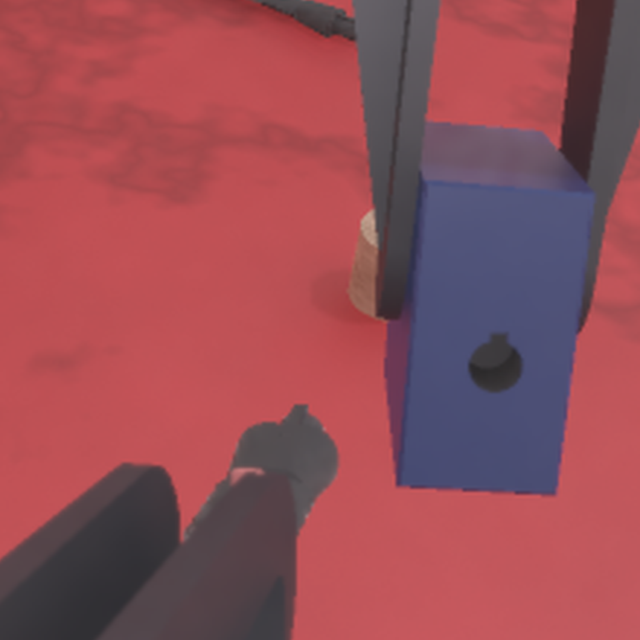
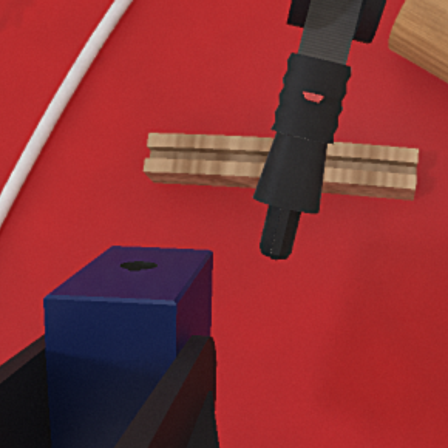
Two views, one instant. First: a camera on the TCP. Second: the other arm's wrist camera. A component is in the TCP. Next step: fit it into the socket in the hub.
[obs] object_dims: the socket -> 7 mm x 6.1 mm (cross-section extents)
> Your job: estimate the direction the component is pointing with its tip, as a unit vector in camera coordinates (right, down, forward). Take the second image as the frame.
[-0.23, 0.89, 0.39]
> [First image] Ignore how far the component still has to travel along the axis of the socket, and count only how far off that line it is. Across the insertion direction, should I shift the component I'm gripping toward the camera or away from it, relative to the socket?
I should shift it toward the camera.
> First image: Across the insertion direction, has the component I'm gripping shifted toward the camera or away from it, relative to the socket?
It has shifted away from the camera.
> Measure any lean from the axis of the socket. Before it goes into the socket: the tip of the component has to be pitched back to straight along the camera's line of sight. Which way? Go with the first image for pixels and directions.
Toward the lens
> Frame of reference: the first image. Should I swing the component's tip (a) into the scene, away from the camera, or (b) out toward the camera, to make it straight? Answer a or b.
b
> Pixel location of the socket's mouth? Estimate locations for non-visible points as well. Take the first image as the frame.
[495, 366]
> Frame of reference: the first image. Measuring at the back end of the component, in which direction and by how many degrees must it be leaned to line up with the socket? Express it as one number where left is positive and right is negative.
-9°
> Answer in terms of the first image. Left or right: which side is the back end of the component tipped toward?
Left
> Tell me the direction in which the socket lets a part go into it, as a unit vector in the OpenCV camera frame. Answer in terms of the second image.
[-0.06, 0.93, 0.36]
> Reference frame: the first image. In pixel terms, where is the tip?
[303, 432]
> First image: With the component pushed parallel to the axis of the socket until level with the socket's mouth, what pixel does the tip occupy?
[303, 429]
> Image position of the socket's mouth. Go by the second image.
[138, 265]
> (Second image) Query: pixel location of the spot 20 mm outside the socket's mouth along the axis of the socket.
[140, 138]
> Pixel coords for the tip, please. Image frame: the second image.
[274, 255]
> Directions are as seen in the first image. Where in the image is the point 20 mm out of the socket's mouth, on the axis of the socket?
[516, 429]
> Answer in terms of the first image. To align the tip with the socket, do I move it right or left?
right
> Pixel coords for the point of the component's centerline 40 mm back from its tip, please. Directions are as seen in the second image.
[331, 18]
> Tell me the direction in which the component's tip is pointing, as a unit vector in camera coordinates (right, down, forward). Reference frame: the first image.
[0.05, -0.37, 0.93]
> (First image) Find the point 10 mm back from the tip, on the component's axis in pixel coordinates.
[285, 461]
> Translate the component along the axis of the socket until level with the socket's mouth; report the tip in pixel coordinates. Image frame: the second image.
[273, 260]
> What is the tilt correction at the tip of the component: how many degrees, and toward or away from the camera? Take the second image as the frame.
3° toward the camera
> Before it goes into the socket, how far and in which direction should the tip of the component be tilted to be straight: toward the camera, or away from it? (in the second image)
3° toward the camera
